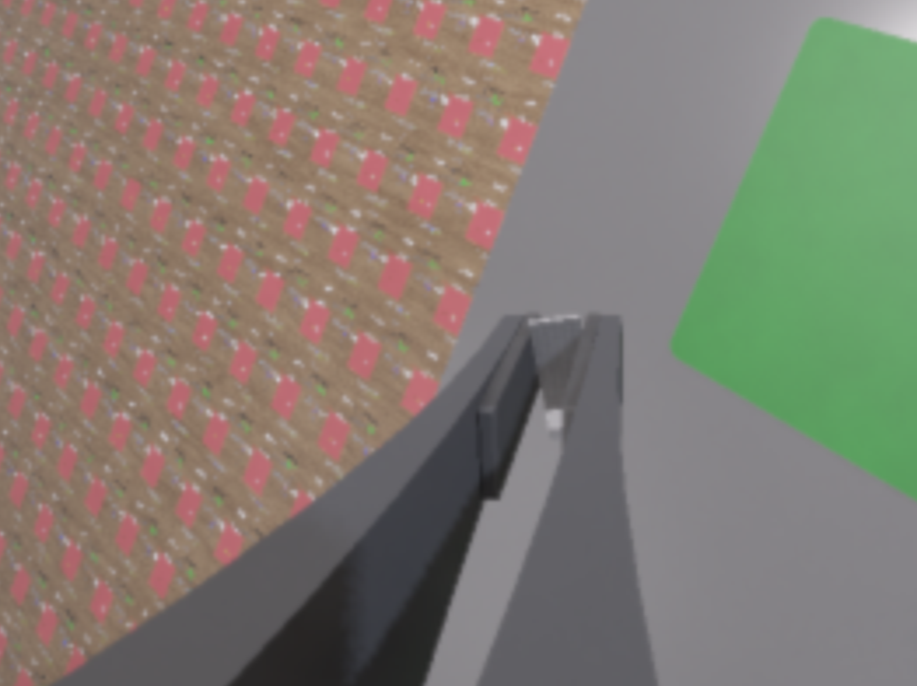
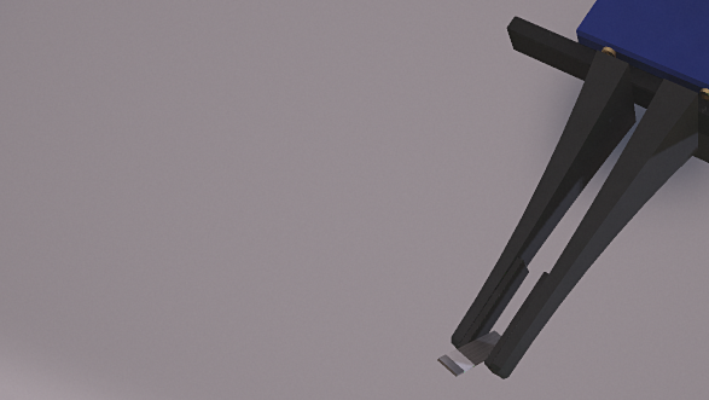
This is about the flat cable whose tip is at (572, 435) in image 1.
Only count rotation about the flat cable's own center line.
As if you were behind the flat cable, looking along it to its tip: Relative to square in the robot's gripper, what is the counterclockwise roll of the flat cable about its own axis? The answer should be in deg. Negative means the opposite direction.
9
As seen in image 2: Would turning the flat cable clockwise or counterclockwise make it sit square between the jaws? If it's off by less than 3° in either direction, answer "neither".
Counterclockwise
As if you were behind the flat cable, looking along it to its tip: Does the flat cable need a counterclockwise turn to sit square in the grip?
No
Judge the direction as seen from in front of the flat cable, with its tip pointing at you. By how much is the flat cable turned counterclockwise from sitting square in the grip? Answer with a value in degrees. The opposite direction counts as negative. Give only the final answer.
-9
